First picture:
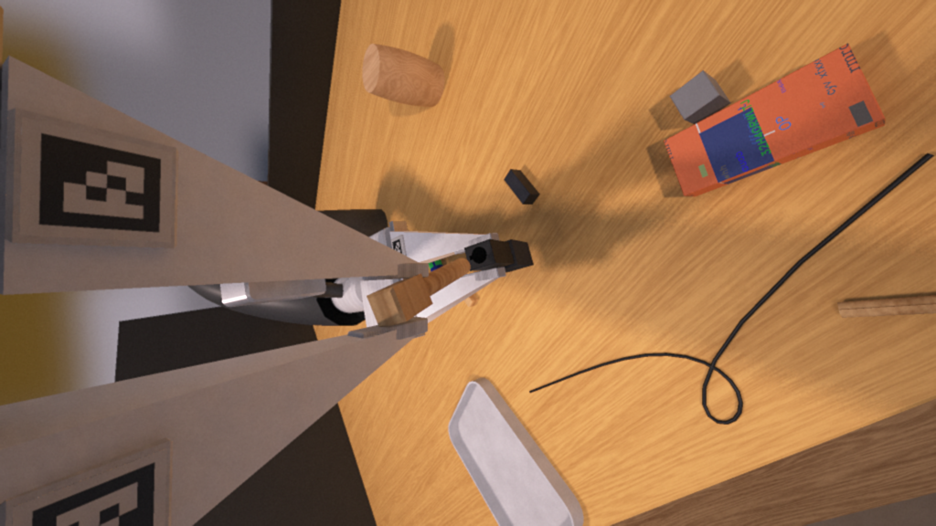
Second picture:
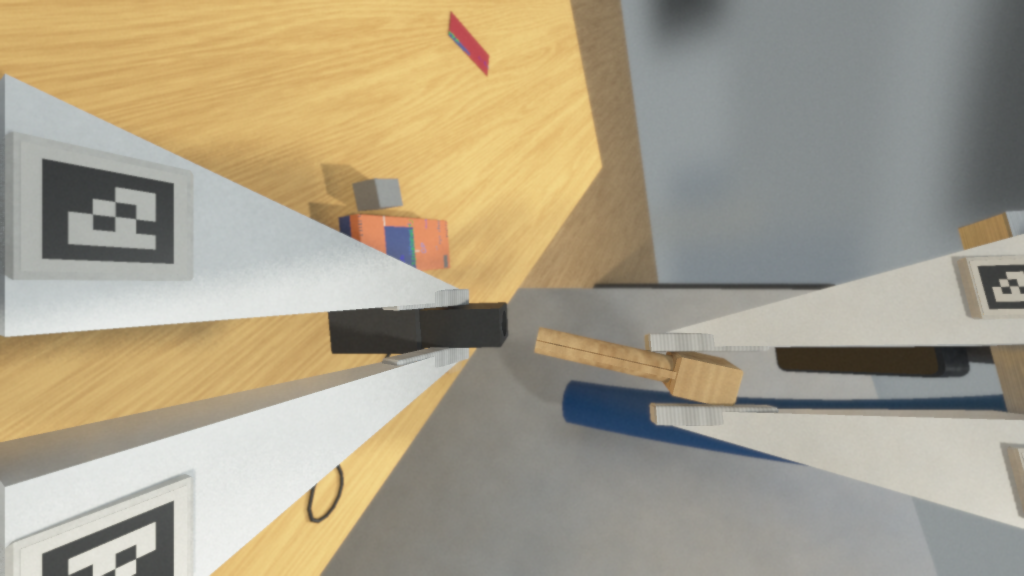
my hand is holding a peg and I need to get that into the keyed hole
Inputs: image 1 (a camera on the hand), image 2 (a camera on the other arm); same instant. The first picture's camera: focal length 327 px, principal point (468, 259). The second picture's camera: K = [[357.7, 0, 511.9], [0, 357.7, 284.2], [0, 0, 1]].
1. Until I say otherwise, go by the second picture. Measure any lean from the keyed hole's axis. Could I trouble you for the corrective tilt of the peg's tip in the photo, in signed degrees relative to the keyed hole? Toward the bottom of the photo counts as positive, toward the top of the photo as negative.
+13°

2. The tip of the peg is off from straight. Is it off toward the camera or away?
toward

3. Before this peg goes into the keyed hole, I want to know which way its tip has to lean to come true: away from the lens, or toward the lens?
Away from the lens

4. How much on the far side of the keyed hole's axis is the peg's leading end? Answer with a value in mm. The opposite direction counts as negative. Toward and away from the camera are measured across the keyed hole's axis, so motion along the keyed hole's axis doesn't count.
-4

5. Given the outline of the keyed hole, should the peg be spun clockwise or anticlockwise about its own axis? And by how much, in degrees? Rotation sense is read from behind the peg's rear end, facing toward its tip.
1° clockwise

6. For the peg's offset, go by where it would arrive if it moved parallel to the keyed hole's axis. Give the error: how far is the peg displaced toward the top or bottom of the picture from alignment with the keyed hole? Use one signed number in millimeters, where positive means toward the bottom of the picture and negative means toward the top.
+6 mm

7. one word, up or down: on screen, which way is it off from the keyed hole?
down
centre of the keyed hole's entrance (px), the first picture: (479, 255)
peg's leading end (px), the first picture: (462, 266)
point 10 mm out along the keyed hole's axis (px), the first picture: (470, 254)
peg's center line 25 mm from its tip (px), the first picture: (438, 279)
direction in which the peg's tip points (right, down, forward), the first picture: [0.40, -0.21, 0.89]
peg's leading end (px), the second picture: (536, 339)
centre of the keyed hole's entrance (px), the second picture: (504, 323)
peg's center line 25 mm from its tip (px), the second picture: (610, 356)
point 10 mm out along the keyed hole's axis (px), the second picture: (532, 322)
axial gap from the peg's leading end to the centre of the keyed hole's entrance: 12 mm
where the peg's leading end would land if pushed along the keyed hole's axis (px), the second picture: (502, 340)
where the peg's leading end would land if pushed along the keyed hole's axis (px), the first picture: (472, 266)
